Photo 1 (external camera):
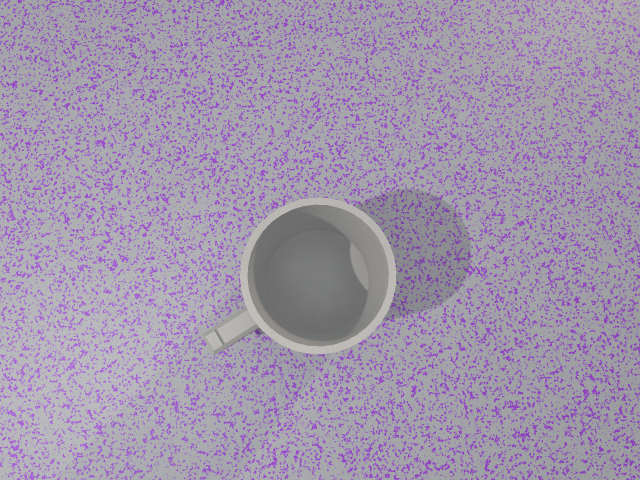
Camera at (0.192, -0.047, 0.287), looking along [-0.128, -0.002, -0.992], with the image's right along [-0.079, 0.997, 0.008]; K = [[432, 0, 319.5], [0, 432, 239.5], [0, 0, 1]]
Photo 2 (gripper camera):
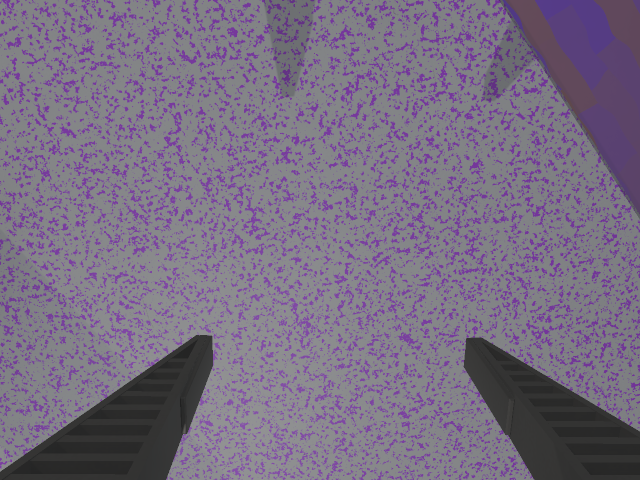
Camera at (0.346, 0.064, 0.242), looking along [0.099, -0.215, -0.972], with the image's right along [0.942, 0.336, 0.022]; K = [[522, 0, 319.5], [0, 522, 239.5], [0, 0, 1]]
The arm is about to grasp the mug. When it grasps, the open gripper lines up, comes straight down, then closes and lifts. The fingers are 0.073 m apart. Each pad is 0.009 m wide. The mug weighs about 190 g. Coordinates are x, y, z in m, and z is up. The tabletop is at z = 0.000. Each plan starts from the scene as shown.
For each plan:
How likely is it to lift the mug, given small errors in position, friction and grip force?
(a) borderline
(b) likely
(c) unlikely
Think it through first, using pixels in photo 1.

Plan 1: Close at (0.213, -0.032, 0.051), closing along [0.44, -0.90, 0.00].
Open fingertips: (277, 362) and (403, 310)
Their height above the table: 0.051 m
Way in: clear.
The fingers overlap it by 0.033 m from their tips.
They meet a corner or a slope.
That's too steep for friction to hold.
Answer: c

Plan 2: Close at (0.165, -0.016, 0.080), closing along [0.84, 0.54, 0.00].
Open fingertips: (349, 179) and (422, 312)
Their height above the table: 0.080 m
Way in: clear.
The fingers overlap it by 0.003 m from their tips.
They meet a corner or a slope.
That's too steep for friction to hold.
Answer: c
